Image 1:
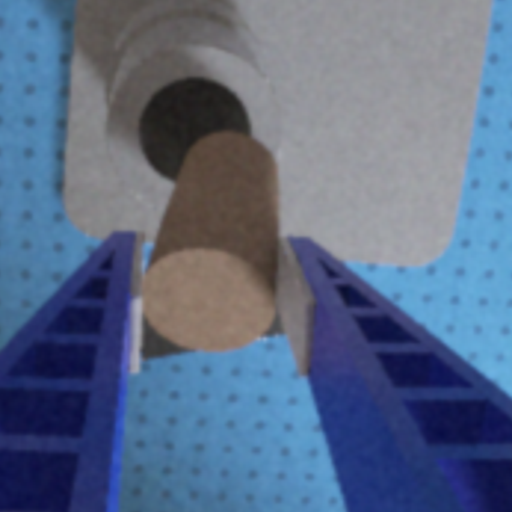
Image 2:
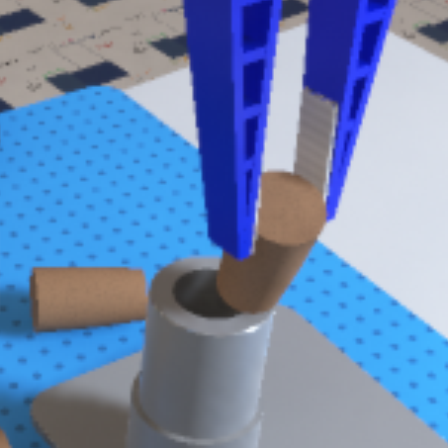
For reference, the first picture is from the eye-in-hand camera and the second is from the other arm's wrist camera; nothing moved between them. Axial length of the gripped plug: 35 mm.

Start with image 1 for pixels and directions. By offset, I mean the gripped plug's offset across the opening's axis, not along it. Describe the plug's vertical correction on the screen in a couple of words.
Move it up
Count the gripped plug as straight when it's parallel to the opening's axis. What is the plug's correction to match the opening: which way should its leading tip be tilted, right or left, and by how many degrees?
Left, 9 degrees
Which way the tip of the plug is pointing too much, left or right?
It points too much to the right.
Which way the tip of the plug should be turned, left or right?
It should be turned to the left.
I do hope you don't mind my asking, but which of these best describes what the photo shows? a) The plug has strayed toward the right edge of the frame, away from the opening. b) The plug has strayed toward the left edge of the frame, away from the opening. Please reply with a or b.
a
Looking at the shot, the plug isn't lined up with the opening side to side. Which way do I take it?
Left
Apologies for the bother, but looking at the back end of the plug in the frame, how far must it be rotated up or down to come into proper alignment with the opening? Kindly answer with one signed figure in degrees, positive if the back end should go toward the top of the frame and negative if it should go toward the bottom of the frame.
+19°
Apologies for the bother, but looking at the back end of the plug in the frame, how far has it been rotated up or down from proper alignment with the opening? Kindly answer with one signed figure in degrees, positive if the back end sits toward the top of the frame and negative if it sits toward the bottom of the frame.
-19°
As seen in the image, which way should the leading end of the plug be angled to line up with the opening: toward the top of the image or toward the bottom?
bottom
